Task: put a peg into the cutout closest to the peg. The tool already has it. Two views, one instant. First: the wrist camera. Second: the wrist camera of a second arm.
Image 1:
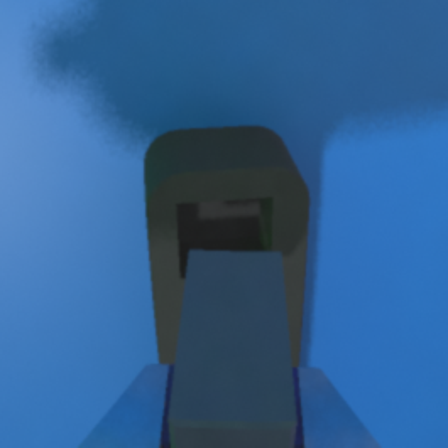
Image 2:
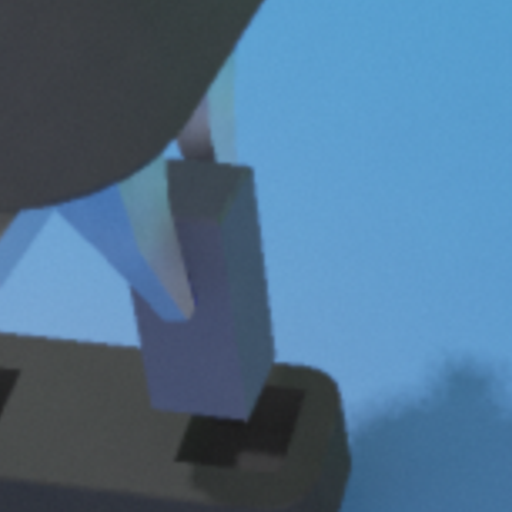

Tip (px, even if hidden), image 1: [234, 283]
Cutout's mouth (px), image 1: [225, 239]
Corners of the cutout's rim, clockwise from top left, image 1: [176, 203], [273, 196], [270, 271], [180, 279]
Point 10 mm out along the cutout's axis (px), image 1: [232, 266]
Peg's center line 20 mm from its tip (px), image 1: [233, 351]
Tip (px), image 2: [215, 385]
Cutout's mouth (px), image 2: [241, 424]
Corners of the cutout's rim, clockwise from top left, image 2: [205, 378], [307, 389], [280, 473], [174, 461]
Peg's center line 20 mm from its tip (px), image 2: [202, 301]
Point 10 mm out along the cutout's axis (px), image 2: [234, 391]
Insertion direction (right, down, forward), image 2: [0.01, 0.68, 0.73]
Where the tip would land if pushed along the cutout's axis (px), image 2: [225, 423]
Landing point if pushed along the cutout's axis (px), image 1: [226, 251]
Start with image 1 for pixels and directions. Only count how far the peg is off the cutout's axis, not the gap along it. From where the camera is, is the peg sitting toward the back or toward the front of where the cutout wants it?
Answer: back
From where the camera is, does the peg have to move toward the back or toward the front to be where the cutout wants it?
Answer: front
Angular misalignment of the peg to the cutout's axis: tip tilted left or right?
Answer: Right
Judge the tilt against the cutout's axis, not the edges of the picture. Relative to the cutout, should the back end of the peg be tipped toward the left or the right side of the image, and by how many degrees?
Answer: Toward the right side, 9 degrees
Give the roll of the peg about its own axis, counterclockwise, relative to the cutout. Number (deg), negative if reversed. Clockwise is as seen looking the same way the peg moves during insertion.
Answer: -1
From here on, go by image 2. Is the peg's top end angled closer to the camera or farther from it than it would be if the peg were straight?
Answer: It's angled farther from the camera.
